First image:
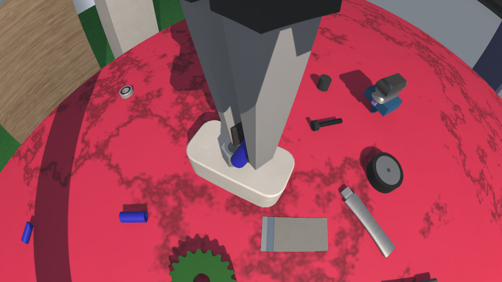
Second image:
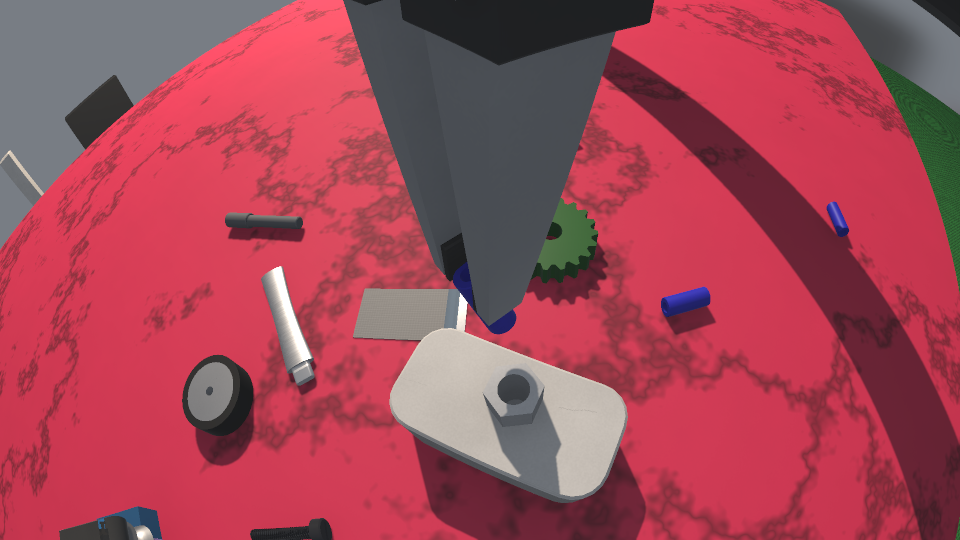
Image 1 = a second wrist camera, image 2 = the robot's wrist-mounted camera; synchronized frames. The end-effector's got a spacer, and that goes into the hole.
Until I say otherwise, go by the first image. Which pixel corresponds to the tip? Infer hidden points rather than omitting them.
(238, 160)
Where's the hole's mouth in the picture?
(235, 146)
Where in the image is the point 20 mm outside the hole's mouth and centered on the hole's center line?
(235, 129)
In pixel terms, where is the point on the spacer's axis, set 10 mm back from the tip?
(243, 153)
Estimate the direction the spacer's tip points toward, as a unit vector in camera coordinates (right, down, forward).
[-0.34, 0.45, 0.83]
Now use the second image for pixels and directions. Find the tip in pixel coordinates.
(501, 320)
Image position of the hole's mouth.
(513, 389)
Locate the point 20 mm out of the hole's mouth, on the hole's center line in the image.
(511, 365)
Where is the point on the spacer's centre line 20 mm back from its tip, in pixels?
(474, 281)
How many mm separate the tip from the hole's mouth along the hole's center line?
13.4 mm
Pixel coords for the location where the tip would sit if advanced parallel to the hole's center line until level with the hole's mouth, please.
(503, 339)
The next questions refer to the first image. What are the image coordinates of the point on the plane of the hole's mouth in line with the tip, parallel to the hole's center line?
(238, 170)
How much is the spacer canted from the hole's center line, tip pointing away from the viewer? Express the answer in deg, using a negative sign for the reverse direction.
6
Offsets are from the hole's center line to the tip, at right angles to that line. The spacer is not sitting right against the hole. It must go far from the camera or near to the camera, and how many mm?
Far from the camera, by 17.5 mm.
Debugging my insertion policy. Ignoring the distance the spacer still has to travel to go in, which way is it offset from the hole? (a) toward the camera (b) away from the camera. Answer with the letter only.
a
